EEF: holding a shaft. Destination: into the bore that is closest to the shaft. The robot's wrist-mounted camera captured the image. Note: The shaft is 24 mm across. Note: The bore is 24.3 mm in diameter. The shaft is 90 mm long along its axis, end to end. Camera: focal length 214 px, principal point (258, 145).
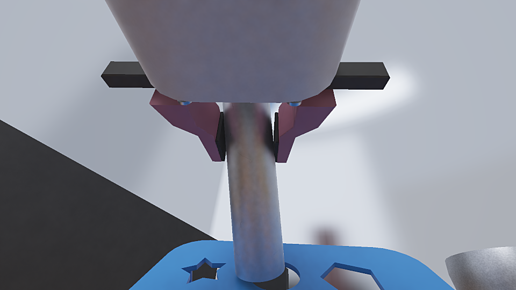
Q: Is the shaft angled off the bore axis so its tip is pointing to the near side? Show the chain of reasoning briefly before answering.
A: If it were straight, the shaft would be seen about 60° from end-on
It's seen about 64° from end-on
Its back end leans 64 - 60 = 4° to the far side, so its tip points to the near side
So: yes

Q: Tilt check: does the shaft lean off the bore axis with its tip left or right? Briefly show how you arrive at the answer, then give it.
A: Tip at (260, 268)
50 mm back along its center line: (251, 164)
If it were straight, that would be at (258, 164)
The difference has a component of 7.6 px left
At about 2.03 px/mm, that's 7.6 / 2.03 = 3.7 mm
Its back end leans asin(3.7 / 50) = 4° that way, so its tip points right
So: right

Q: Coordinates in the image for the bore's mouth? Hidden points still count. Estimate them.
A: (274, 274)

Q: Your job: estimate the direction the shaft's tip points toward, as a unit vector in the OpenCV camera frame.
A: [0.09, 0.99, -0.07]

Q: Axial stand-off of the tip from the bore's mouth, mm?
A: 2.8 mm

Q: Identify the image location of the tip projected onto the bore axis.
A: (274, 268)

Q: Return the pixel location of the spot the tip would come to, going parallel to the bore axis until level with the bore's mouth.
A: (260, 273)
